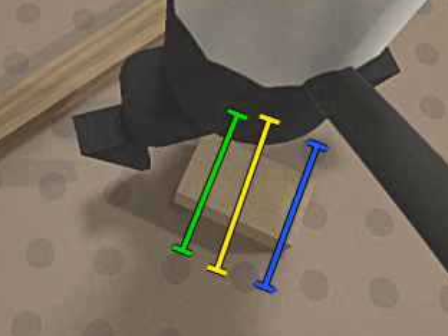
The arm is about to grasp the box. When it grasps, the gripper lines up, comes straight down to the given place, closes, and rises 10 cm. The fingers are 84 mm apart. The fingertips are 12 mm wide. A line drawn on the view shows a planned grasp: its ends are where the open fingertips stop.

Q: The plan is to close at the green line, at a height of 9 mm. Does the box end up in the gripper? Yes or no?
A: Yes
